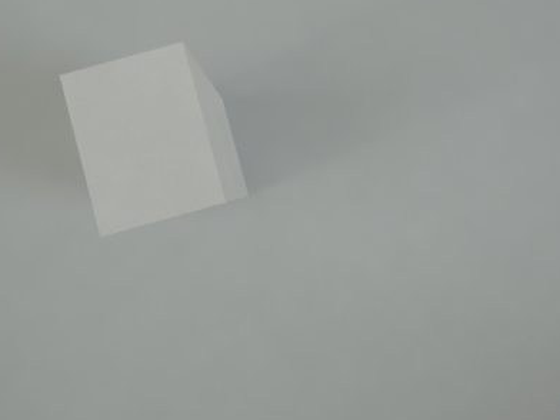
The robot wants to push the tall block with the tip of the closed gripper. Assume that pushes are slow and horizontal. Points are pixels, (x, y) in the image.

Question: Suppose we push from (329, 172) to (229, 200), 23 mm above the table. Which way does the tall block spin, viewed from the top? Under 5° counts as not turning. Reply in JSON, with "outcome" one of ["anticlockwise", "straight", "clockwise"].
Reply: {"outcome": "clockwise"}
